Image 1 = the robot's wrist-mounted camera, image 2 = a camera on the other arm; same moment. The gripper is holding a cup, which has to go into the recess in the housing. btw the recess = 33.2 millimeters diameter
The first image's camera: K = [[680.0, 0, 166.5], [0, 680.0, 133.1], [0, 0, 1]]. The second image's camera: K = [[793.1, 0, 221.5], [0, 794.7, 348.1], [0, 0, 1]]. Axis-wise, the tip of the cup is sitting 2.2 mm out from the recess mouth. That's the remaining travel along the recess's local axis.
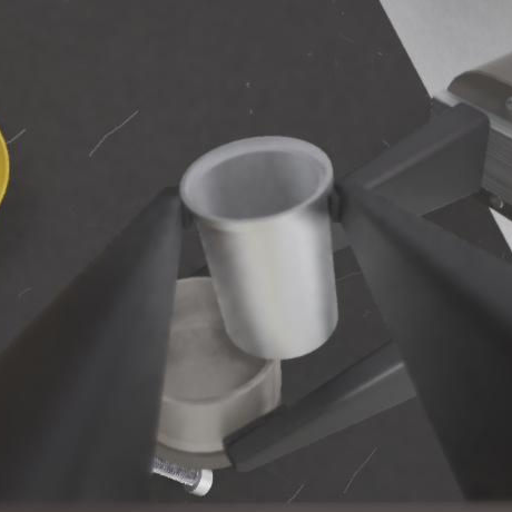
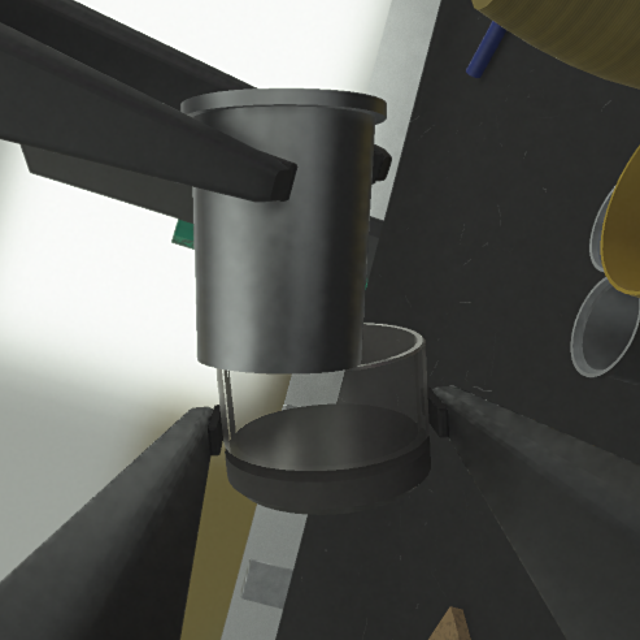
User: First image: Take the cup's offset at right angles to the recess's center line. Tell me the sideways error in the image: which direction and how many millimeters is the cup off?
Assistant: Right, 18.2 mm
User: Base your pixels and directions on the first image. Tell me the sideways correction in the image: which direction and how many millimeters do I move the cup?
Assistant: Left, 18.2 mm
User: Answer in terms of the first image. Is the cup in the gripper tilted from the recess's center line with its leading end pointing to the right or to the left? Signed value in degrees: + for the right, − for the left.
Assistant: 7
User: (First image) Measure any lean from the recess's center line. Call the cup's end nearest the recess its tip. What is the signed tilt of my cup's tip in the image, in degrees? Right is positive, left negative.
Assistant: 7°
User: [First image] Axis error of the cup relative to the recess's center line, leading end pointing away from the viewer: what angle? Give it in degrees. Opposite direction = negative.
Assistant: -3
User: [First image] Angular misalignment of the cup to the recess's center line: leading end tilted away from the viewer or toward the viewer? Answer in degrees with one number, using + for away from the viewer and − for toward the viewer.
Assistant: -3
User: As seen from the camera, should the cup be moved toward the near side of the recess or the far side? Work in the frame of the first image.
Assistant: near
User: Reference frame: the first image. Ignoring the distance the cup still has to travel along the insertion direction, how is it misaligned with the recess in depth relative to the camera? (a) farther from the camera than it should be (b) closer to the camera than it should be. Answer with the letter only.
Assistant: a
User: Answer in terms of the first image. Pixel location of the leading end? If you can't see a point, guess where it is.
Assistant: (280, 315)
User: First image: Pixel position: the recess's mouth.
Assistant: (197, 333)
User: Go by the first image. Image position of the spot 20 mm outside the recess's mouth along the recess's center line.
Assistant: (191, 266)
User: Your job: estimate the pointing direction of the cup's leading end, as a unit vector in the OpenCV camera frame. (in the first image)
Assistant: [0.21, 0.86, 0.47]
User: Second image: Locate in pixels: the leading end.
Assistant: (278, 359)
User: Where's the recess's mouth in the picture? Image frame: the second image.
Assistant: (318, 344)
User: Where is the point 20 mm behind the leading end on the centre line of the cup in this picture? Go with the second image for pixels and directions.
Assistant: (280, 225)
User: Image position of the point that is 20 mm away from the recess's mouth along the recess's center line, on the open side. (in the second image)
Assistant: (309, 227)
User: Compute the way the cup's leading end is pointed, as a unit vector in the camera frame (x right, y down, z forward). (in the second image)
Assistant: [-0.01, 0.99, 0.14]
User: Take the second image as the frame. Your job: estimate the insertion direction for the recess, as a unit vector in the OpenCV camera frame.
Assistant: [0.10, 0.97, 0.22]
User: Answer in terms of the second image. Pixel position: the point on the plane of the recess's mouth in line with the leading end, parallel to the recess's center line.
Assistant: (279, 373)
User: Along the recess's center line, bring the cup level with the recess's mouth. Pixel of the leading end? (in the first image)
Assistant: (280, 322)
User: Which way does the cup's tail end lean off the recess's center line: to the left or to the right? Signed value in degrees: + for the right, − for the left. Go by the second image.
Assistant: 6
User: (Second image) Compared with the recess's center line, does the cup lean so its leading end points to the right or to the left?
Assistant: Left
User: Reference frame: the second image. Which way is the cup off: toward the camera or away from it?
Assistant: Toward the camera, 17.2 mm.
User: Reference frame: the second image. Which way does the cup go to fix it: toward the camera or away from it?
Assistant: Away from the camera, 17.2 mm.
